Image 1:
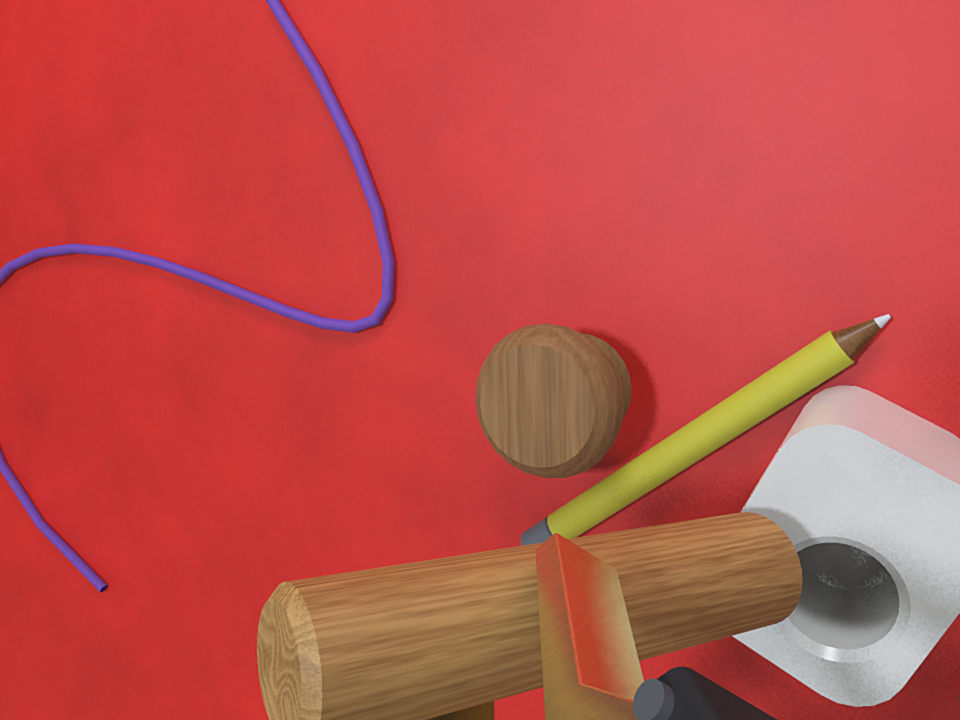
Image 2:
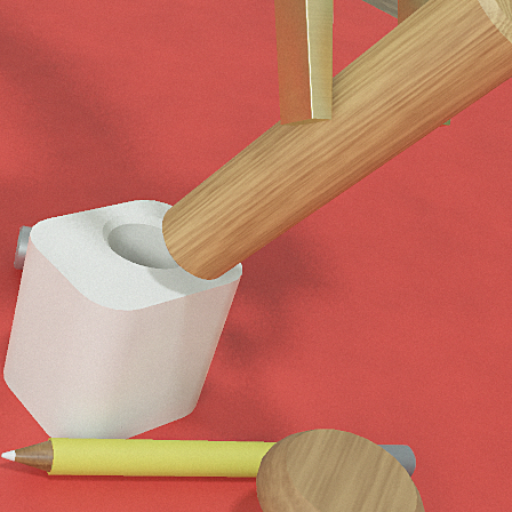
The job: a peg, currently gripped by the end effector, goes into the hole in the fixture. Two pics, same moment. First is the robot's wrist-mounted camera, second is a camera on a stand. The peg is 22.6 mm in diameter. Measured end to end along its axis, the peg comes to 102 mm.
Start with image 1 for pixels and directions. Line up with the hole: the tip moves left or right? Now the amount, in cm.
Right, 1.6 cm

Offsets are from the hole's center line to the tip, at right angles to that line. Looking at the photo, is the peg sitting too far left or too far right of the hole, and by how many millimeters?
Too far left, 16 mm

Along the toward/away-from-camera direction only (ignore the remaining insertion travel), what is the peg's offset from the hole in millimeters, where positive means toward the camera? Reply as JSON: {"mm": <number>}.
{"mm": 5}

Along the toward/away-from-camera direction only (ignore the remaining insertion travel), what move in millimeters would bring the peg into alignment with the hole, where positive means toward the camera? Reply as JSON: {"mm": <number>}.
{"mm": -5}

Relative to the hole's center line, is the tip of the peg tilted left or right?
Right

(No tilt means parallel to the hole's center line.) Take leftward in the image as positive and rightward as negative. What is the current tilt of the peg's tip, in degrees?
-31°

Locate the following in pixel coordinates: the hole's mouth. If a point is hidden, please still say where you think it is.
[836, 599]

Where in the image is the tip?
[760, 566]

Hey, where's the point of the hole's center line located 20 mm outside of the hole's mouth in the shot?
[829, 641]

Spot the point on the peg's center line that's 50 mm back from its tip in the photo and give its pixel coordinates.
[570, 606]

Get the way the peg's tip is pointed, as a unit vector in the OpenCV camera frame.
[0.84, 0.00, 0.54]

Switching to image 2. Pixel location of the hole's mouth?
[149, 240]

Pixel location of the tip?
[190, 245]

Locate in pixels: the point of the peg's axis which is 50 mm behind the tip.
[326, 145]

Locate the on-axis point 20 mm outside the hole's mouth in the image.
[166, 180]

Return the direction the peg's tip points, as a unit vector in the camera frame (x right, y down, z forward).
[-0.56, 0.45, 0.70]

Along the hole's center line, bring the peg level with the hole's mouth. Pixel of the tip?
[182, 273]

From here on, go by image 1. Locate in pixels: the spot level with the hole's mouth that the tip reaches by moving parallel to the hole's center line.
[766, 551]
